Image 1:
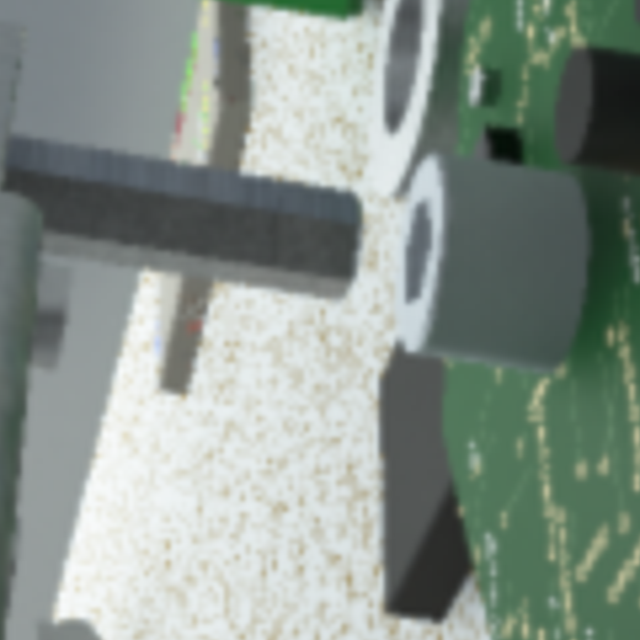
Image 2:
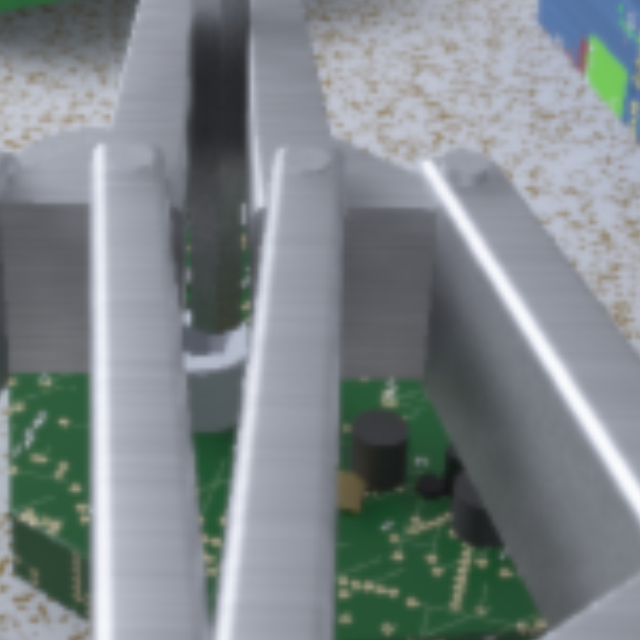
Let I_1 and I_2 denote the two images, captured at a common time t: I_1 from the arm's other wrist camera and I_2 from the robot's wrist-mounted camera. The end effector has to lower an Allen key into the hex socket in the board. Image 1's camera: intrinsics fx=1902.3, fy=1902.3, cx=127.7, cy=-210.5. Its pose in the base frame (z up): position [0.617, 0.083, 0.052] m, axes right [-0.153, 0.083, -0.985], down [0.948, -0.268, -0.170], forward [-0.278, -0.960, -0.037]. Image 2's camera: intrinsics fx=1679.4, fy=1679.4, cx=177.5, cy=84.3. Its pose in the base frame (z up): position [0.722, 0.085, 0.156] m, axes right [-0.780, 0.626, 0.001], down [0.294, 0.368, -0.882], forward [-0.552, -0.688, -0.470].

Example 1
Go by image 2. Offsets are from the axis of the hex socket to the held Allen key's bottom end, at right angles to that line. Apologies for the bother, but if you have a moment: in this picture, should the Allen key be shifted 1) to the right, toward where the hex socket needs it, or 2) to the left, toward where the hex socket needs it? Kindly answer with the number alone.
2

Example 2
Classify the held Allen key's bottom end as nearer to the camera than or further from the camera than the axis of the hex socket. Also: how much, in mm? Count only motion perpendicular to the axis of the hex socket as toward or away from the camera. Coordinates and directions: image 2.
Nearer, 3.4 mm

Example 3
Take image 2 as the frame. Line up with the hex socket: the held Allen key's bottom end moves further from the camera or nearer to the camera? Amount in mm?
Further, 3.4 mm

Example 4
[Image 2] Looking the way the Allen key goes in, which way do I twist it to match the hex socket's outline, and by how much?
Clockwise, 15°

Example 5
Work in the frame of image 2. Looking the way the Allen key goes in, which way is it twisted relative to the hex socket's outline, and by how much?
Counterclockwise, 15°

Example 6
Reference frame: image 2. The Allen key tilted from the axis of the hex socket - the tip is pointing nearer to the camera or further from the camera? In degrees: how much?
0 degrees

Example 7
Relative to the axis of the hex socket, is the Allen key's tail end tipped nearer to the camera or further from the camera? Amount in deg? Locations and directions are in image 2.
0 degrees

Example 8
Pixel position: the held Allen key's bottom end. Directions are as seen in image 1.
(353, 247)

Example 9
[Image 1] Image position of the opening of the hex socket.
(417, 250)

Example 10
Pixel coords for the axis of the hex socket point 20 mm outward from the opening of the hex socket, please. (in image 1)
(139, 204)

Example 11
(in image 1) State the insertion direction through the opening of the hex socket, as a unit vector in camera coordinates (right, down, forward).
[0.98, 0.17, 0.04]

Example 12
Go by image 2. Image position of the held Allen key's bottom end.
(216, 321)

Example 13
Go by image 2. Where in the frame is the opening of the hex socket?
(202, 339)

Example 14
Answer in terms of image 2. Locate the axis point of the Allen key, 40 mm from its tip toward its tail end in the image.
(220, 44)

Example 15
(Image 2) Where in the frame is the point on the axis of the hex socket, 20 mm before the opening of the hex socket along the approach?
(203, 211)

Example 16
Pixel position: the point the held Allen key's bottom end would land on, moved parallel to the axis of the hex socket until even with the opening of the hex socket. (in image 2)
(215, 354)

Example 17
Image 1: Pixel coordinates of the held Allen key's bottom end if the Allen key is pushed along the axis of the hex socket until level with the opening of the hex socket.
(429, 259)

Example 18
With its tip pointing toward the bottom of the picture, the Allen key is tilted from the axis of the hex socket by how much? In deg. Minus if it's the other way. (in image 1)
0

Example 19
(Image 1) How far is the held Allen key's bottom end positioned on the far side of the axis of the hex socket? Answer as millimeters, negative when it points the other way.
-3.8

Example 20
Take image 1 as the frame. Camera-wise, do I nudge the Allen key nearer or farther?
farther
